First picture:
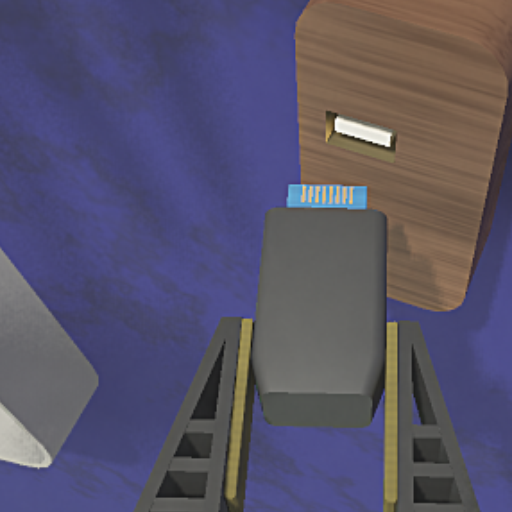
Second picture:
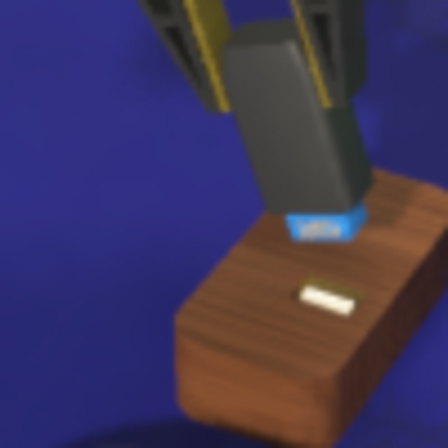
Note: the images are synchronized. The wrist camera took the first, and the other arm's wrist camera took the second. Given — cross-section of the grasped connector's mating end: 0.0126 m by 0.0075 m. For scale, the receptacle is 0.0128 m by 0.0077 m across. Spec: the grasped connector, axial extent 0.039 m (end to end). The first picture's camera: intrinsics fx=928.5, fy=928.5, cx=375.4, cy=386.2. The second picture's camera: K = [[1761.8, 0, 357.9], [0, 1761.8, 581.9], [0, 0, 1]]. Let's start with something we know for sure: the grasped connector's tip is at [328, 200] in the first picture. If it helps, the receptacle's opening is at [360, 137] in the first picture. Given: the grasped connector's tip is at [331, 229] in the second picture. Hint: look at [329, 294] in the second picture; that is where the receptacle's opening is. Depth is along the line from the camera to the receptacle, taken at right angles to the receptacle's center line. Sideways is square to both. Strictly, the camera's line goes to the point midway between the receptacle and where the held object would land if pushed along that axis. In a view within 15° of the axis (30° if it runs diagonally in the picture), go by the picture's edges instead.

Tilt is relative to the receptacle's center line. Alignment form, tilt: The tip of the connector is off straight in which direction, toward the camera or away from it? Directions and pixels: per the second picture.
The tip is off straight by 7° toward the camera.
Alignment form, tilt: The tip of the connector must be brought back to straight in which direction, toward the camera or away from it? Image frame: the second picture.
The tip must be brought back 7° away from the camera.
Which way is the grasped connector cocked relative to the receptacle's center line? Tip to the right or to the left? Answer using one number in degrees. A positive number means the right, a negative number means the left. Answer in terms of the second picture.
18
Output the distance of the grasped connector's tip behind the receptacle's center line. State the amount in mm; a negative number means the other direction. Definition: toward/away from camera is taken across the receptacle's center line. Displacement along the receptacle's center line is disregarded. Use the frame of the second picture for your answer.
0
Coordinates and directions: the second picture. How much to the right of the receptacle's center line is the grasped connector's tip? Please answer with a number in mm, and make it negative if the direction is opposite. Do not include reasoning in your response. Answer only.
0
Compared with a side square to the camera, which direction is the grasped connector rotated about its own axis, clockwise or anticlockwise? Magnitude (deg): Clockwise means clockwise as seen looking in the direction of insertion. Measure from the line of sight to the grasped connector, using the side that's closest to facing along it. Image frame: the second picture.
clockwise, 33°
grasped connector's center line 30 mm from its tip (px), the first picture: [320, 354]
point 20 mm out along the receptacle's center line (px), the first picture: [317, 221]
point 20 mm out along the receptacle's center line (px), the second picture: [332, 208]
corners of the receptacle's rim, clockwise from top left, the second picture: [307, 274], [367, 293], [350, 315], [290, 296]
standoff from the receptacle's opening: 15 mm
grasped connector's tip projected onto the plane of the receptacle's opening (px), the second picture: [328, 294]
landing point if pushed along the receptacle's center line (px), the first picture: [360, 137]
